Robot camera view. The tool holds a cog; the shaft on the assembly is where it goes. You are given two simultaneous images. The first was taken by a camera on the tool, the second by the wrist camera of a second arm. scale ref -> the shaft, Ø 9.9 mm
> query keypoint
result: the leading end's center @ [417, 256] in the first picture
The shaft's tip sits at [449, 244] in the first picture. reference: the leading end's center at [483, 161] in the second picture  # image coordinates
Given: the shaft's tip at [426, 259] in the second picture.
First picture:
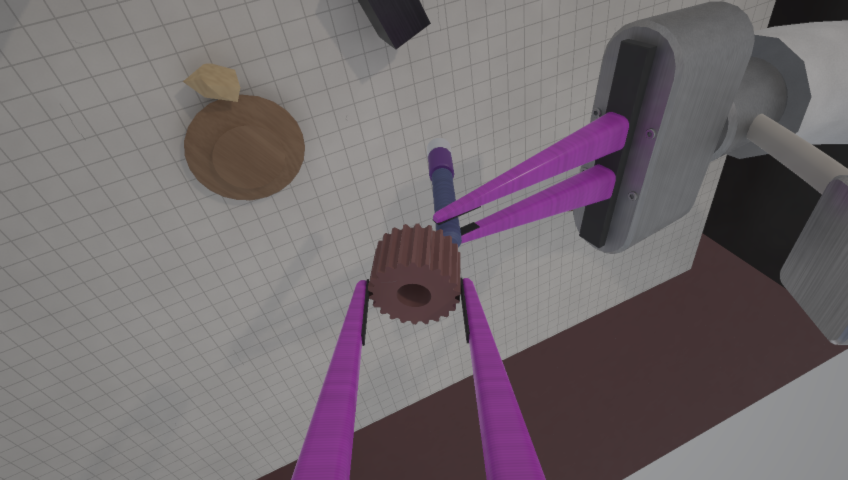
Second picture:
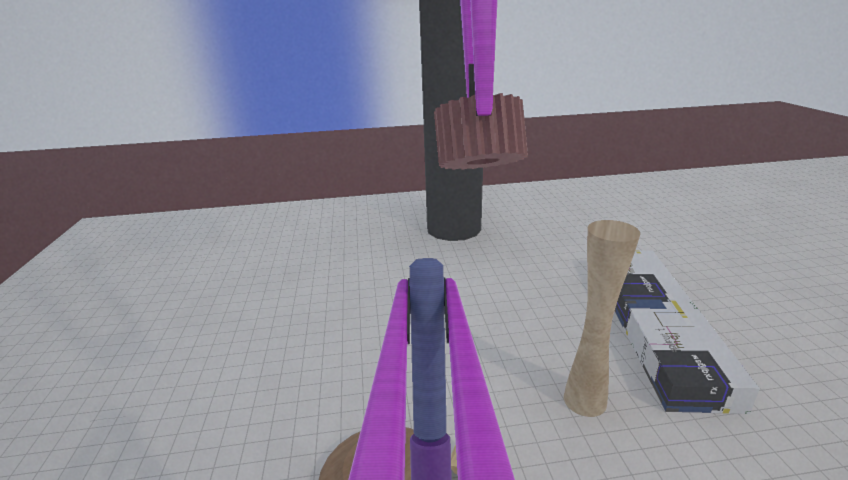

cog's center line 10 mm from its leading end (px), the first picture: [415, 278]
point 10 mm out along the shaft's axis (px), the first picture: [451, 260]
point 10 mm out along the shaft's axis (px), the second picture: [425, 224]
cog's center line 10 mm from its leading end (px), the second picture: [480, 129]
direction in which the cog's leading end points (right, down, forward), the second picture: [0.09, 1.00, 0.00]
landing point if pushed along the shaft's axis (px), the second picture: [484, 253]
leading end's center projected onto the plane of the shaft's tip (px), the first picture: [416, 206]

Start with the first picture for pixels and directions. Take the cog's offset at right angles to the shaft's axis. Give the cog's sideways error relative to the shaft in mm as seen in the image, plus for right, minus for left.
-11 mm

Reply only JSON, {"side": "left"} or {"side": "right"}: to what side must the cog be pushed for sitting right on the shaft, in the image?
{"side": "right"}

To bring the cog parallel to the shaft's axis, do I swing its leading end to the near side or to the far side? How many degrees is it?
4° to the far side

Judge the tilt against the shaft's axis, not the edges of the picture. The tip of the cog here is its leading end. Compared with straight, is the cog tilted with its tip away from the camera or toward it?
It's tilted with its tip toward the camera.

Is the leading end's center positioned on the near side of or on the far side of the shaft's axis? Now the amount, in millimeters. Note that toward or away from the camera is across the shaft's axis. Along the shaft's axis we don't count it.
19 mm to the near side

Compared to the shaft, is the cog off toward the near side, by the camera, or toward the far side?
Toward the near side, 19 mm.
